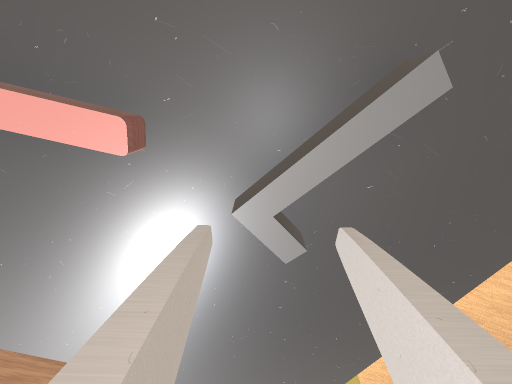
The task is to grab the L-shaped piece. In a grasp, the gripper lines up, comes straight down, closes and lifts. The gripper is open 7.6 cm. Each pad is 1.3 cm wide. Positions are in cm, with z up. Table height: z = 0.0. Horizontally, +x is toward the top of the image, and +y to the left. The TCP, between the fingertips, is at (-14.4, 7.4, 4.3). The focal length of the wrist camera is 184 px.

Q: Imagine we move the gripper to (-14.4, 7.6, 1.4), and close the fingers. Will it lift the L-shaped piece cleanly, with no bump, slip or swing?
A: Yes
